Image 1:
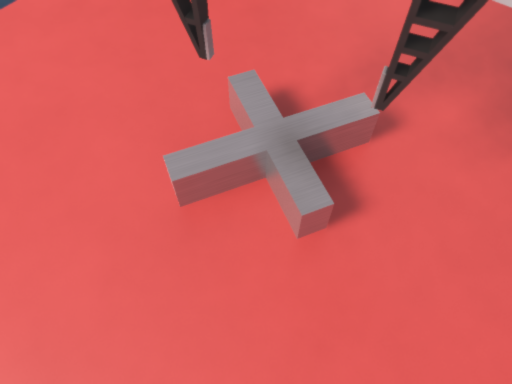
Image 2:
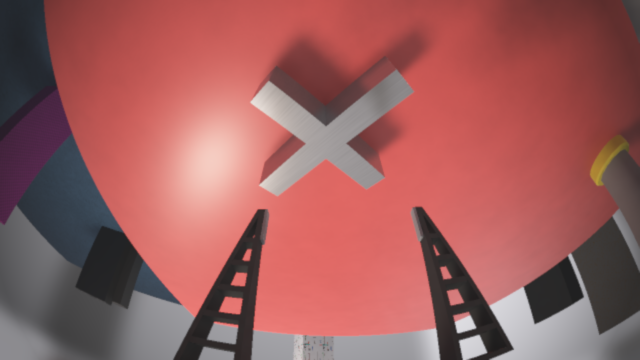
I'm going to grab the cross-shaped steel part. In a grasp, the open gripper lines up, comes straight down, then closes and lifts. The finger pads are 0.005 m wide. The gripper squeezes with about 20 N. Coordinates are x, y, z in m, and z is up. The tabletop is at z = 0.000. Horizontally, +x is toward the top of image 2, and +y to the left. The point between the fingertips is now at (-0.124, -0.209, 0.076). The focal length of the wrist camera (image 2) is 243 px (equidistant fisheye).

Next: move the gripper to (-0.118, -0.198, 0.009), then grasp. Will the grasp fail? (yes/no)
no
